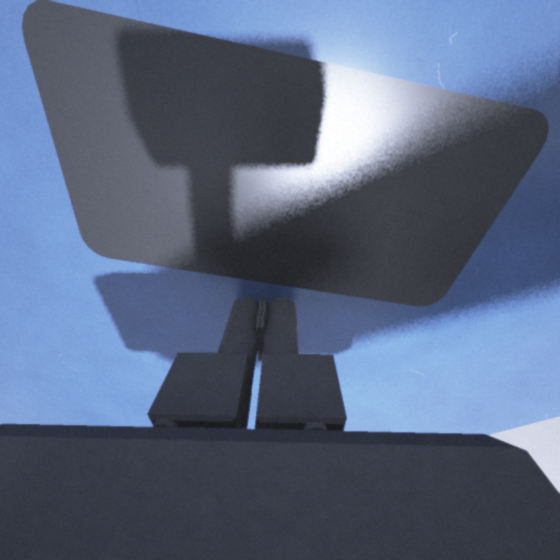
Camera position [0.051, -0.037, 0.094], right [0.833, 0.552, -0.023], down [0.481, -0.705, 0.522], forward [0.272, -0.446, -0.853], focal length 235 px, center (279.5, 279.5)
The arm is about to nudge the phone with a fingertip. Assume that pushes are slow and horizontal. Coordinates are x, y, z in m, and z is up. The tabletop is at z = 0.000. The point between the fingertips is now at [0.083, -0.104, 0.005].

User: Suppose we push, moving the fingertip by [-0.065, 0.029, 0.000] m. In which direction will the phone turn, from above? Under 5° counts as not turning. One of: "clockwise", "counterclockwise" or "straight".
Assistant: clockwise

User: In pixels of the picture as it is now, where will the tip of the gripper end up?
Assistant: [153, 183]

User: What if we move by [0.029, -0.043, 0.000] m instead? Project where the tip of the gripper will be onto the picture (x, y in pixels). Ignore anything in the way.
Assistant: [268, 380]
